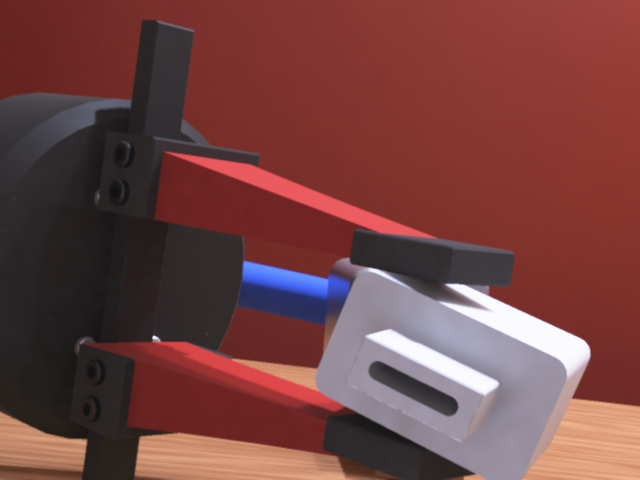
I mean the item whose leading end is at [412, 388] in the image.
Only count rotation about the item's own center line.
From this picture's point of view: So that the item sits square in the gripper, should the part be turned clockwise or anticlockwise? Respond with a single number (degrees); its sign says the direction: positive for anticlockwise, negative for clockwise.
15
